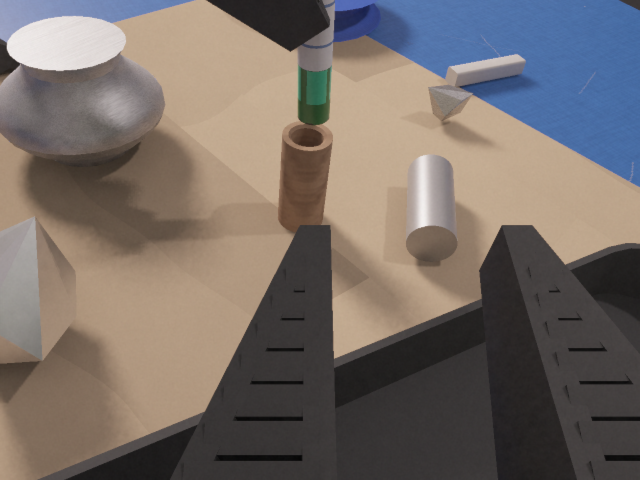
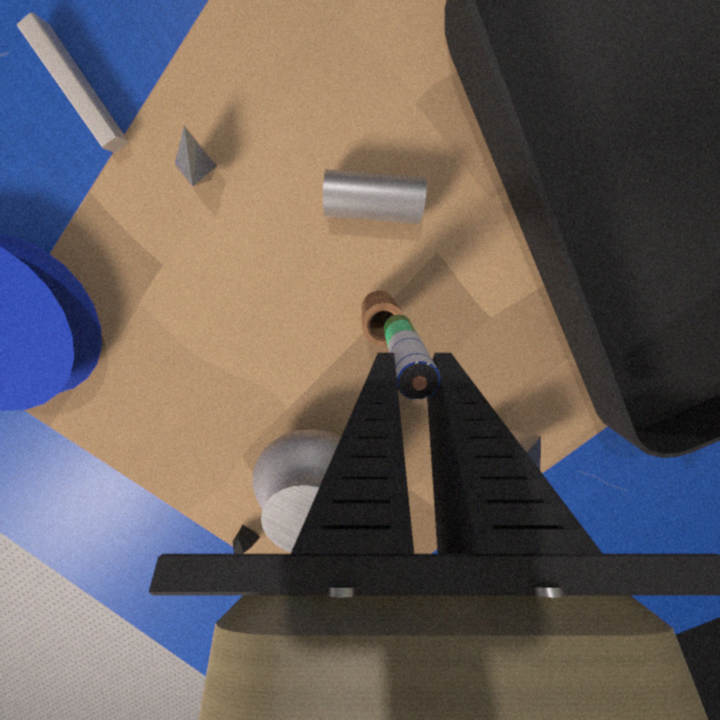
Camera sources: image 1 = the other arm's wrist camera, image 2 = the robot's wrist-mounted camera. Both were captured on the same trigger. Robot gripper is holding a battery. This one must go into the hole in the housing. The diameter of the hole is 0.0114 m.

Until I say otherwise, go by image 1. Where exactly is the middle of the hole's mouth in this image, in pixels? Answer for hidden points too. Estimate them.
(307, 135)

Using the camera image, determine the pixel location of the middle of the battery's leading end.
(313, 117)

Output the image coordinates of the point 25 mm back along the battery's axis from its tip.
(315, 45)

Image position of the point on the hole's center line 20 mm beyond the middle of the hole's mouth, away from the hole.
(312, 83)

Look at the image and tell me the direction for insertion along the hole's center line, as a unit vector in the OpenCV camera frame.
[-0.08, 0.71, 0.70]

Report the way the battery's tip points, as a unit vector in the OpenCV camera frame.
[-0.02, 0.71, 0.71]

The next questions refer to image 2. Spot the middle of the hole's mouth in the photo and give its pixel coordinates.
(383, 325)

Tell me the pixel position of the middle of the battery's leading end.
(398, 328)

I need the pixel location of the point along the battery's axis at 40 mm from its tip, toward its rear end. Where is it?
(416, 374)

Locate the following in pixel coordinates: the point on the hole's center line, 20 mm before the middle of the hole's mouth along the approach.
(388, 338)

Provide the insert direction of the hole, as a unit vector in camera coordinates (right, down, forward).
[0.00, -0.33, 0.94]

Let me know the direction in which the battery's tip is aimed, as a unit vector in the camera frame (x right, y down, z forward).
[0.00, -0.38, 0.92]

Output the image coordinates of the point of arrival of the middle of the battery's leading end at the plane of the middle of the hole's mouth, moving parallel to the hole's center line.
(395, 321)

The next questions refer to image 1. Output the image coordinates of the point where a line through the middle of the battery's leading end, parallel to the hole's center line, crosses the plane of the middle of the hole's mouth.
(310, 143)

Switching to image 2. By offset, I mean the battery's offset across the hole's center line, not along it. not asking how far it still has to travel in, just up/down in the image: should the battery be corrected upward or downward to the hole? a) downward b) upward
a

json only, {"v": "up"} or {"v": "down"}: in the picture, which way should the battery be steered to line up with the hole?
{"v": "down"}

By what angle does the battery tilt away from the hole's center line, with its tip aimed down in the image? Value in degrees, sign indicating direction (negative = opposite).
-3

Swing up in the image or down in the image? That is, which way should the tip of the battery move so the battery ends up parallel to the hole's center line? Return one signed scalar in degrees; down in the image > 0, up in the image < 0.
3
